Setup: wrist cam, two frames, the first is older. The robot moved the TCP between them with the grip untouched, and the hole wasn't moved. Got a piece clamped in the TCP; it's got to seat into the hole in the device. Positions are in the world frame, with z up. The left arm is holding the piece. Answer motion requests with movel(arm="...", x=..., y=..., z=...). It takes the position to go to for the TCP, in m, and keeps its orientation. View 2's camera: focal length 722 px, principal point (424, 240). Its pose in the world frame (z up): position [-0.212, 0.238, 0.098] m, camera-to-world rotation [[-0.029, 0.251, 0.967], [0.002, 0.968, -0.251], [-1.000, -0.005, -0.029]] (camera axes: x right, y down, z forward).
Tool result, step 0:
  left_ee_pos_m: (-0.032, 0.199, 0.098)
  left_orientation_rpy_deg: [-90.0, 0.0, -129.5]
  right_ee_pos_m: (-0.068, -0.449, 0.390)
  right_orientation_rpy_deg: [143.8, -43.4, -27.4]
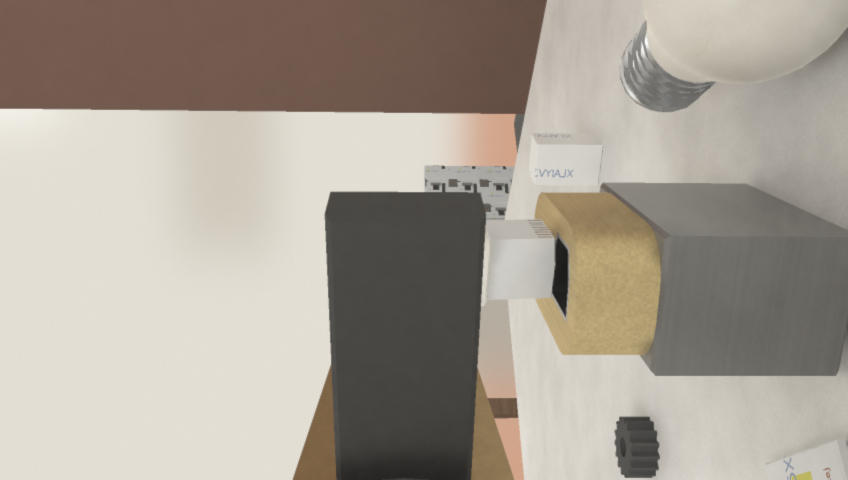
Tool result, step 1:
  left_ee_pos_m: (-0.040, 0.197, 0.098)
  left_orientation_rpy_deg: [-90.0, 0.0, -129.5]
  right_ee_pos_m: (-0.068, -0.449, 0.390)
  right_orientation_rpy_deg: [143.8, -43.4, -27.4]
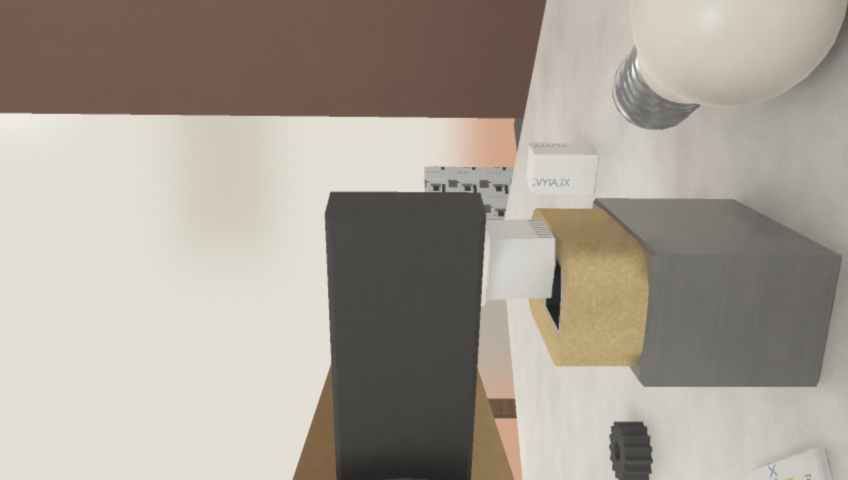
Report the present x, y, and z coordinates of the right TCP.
(-0.068, -0.449, 0.390)
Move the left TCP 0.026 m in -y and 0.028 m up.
movel(arm="left", x=-0.040, y=0.171, z=0.126)
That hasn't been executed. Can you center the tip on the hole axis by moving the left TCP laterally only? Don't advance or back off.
movel(arm="left", x=-0.039, y=0.205, z=0.098)
